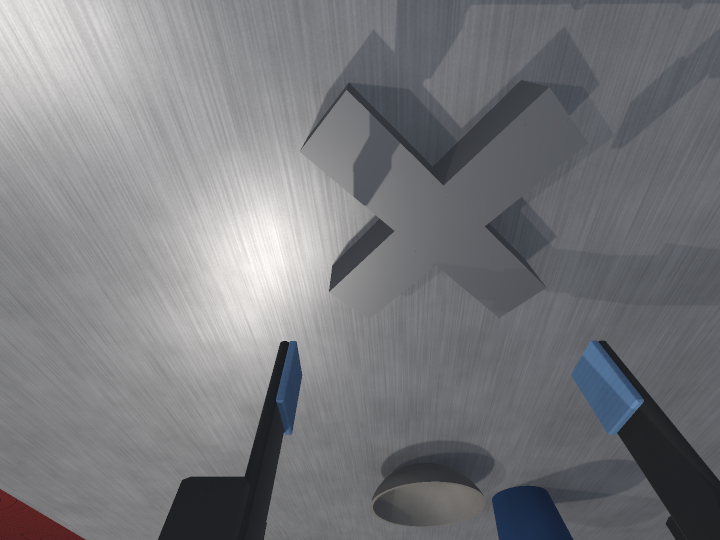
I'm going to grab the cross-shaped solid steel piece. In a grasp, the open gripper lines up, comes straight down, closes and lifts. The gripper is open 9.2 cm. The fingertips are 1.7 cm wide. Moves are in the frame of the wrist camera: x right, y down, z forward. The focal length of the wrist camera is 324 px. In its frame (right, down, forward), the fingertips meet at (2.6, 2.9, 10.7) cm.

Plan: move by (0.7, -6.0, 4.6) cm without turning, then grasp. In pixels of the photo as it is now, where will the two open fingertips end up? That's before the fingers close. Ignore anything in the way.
(333, 204) and (527, 203)

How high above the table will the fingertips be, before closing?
0.7 cm

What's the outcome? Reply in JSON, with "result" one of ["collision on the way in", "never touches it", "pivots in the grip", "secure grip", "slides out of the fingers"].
{"result": "secure grip"}

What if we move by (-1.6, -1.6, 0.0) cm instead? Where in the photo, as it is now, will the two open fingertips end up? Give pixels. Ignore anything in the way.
(250, 310) and (529, 309)

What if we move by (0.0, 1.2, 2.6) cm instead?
(311, 369) and (536, 369)

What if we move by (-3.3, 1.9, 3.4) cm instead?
(239, 381) and (451, 381)

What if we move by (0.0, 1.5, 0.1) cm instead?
(300, 401) and (578, 401)

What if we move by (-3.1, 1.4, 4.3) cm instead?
(249, 363) and (448, 363)

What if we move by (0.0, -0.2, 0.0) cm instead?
(299, 353) and (579, 352)

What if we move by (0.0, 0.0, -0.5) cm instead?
(296, 362) and (591, 362)
